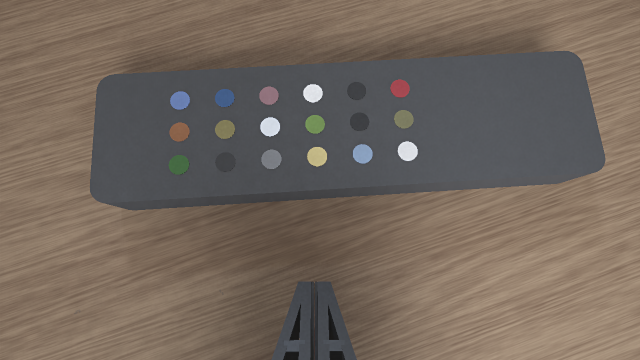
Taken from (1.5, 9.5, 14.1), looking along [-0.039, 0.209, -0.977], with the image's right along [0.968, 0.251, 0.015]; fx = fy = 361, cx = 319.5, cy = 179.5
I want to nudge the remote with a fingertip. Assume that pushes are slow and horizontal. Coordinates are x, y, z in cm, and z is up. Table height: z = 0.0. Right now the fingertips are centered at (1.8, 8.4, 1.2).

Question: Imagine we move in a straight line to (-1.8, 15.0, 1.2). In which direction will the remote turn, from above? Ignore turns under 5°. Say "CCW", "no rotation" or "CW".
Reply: CW

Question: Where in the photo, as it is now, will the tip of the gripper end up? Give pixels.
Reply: (267, 92)

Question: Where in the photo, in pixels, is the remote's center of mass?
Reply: (346, 131)

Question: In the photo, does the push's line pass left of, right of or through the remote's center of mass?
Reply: Left of it

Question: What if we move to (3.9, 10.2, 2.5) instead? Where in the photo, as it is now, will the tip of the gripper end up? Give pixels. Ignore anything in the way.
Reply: (395, 254)

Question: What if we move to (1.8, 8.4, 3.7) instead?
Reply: (314, 300)
